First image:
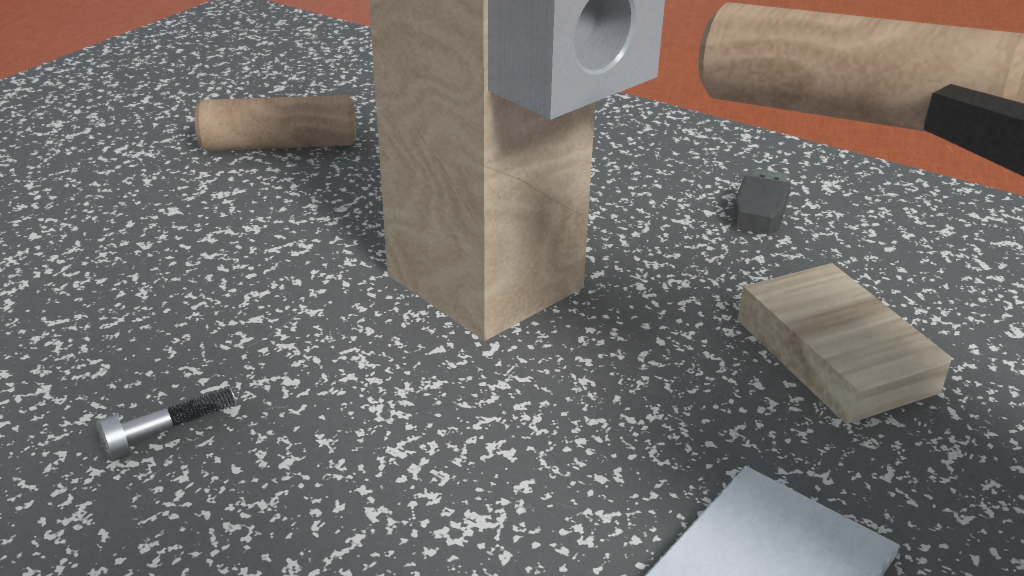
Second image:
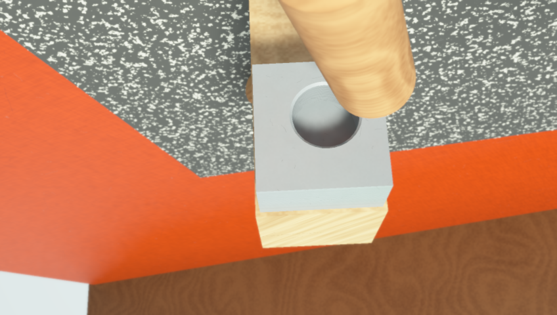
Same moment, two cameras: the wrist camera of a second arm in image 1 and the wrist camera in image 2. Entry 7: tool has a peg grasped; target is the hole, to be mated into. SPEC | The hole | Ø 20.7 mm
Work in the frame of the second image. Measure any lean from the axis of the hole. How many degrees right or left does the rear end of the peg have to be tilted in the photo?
12.8° right.
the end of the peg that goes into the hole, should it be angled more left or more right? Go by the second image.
left
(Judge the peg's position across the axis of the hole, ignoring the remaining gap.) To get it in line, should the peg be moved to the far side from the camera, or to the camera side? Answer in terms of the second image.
To the far side from the camera, 6.7 mm.
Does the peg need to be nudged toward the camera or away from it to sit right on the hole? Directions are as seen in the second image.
Away from it
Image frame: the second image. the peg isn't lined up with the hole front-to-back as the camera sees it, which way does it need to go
back, away from the camera
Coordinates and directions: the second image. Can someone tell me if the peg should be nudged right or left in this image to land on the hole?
It should be nudged left.
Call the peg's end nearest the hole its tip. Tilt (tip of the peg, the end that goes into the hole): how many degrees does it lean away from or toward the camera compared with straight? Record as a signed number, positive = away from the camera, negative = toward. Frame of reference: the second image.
8.9°
